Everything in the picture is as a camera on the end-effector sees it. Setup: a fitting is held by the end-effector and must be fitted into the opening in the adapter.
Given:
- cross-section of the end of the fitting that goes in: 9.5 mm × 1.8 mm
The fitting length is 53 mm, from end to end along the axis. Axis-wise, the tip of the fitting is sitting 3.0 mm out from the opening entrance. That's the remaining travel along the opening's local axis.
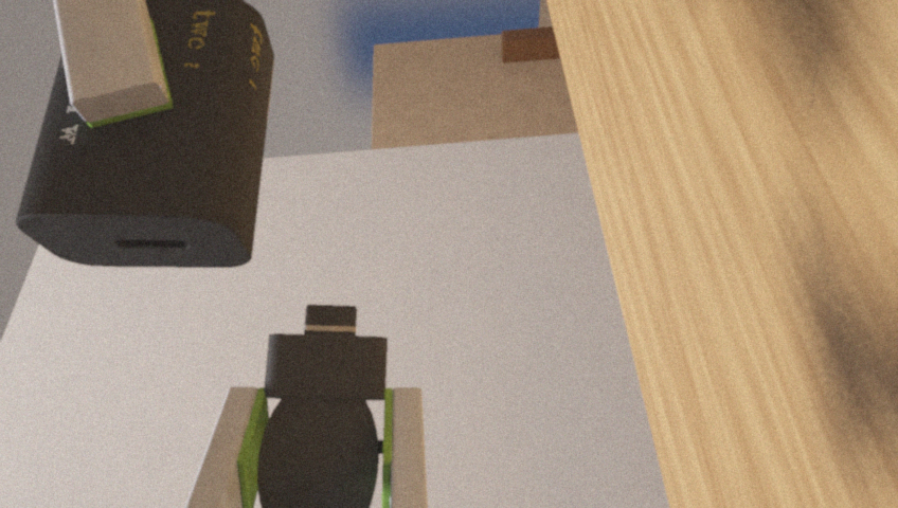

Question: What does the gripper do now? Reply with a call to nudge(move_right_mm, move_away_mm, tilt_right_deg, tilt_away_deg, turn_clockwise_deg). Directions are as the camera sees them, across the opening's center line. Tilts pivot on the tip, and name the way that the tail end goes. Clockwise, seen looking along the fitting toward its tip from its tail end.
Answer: nudge(-30.3, -14.3, 0, -6, -2)
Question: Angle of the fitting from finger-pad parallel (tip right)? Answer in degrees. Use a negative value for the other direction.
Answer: 1
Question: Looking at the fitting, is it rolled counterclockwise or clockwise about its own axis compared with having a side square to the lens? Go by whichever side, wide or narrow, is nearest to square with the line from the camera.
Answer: Counterclockwise
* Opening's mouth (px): [152, 244]
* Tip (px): [331, 305]
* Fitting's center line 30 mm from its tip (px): [320, 473]
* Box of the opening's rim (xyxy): [115, 240, 188, 248]
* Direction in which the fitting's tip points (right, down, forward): [0.01, -0.96, 0.29]
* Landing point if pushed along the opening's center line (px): [332, 290]
